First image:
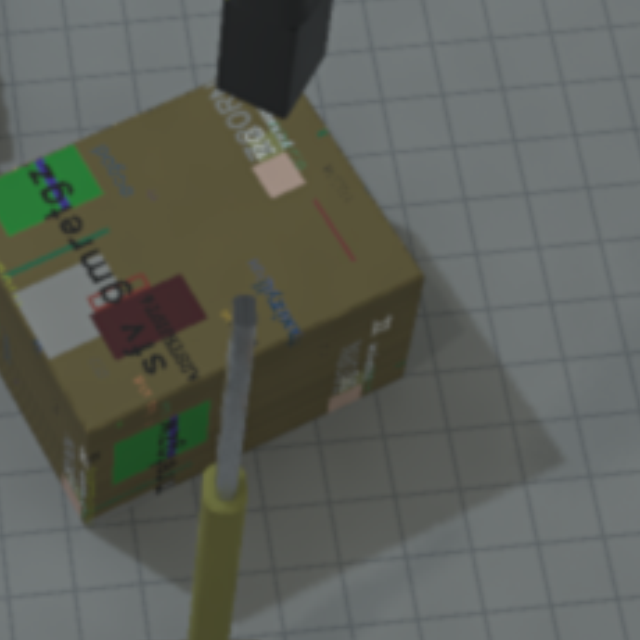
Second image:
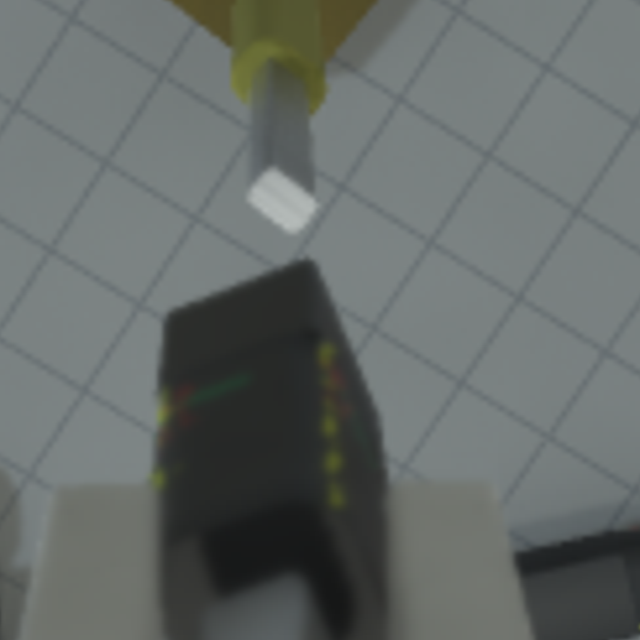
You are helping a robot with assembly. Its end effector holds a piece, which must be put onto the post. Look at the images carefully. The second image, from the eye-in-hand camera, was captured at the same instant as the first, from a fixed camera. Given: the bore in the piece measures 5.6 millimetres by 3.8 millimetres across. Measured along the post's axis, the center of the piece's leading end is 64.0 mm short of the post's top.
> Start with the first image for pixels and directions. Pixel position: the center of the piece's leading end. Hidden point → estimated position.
[270, 70]
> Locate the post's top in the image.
[244, 311]
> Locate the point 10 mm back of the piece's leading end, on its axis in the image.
[275, 28]
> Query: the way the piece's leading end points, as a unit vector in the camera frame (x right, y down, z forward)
[0.02, 0.53, 0.85]
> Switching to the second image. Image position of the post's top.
[282, 200]
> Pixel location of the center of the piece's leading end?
[272, 370]
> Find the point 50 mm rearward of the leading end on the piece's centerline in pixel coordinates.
[275, 593]
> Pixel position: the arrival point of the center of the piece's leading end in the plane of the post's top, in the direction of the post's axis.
[270, 190]
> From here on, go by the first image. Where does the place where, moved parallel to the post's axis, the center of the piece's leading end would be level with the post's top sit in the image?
[244, 303]
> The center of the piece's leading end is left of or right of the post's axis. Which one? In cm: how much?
left, 0.01 cm
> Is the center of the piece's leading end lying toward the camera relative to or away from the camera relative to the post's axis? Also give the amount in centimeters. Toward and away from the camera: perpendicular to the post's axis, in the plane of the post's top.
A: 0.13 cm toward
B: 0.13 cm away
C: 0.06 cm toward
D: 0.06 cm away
B
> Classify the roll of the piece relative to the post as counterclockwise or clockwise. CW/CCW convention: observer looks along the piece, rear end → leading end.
clockwise
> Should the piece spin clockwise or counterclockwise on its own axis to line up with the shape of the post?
counterclockwise
